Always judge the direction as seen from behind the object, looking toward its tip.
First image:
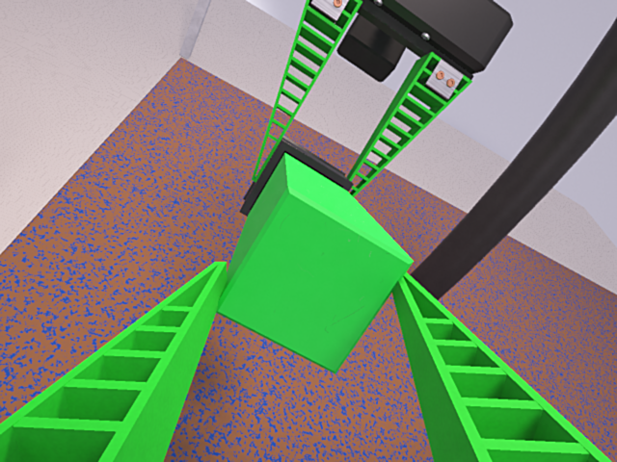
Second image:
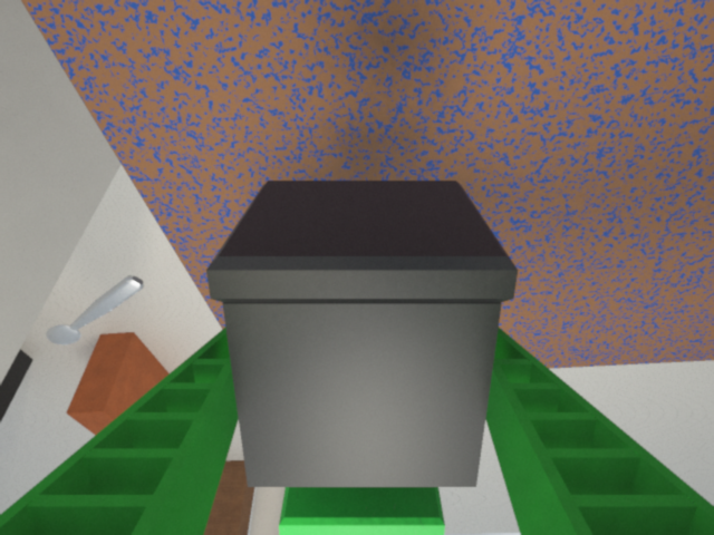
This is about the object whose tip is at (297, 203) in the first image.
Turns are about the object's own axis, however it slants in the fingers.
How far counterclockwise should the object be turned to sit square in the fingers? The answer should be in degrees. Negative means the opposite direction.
29
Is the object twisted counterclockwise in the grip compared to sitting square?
no
